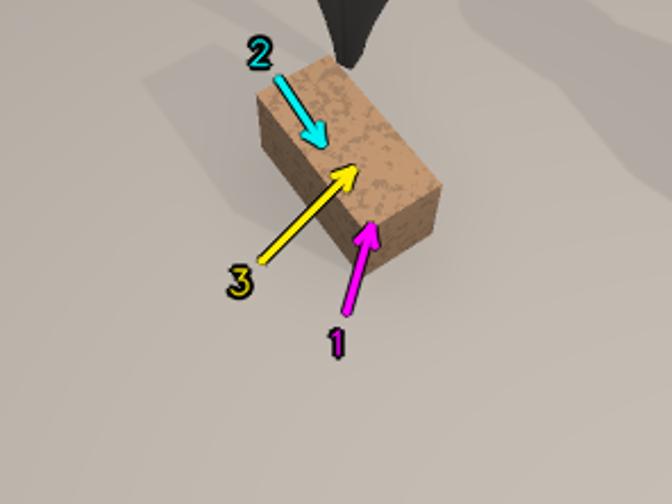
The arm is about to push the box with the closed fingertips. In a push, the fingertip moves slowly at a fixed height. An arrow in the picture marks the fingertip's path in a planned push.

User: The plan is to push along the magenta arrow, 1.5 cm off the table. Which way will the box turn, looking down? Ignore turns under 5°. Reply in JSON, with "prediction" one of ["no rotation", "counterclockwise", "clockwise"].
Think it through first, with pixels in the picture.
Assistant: The push goes from [346, 312] to [371, 226].
In the picture, it goes mostly up.
The center of mass is at [345, 164].
The push's line passes right of the center of mass.
Pushing up, right of the center of mass, turns it counterclockwise.
Answer: {"prediction": "counterclockwise"}
